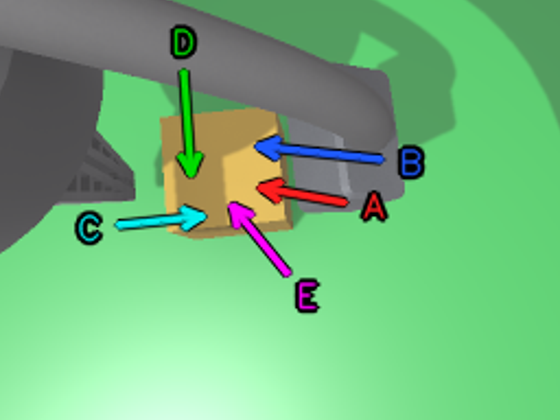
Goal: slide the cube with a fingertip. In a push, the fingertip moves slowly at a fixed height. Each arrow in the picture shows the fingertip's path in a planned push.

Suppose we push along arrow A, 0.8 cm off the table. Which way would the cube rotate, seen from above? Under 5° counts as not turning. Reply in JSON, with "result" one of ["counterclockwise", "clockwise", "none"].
{"result": "none"}
